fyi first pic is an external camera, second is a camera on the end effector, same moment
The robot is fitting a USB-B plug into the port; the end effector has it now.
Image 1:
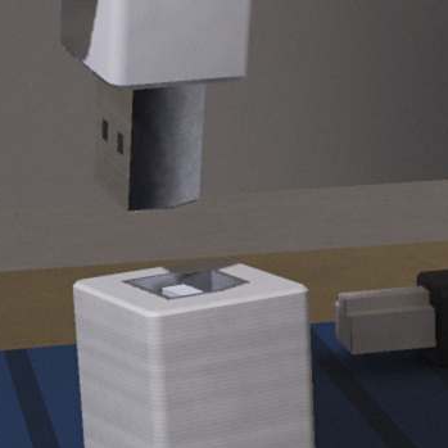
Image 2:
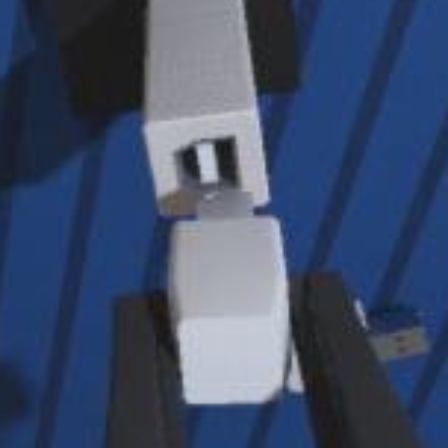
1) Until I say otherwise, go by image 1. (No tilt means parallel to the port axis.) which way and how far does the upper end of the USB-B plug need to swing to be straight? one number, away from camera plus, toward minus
+10.7°
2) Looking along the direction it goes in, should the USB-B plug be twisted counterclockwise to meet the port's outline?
Yes.
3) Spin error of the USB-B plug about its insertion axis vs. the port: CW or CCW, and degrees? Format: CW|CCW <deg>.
CW 3.6
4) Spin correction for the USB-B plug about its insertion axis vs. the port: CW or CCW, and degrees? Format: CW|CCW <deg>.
CCW 3.6
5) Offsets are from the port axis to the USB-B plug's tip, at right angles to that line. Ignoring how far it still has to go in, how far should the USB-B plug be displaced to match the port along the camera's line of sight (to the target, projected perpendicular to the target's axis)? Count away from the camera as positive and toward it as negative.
-1.9 mm
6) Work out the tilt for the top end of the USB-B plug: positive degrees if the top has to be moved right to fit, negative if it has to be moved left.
-5.8°
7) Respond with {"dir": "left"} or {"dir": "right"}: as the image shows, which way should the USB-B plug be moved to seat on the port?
{"dir": "right"}
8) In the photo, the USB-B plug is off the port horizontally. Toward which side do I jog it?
The right side
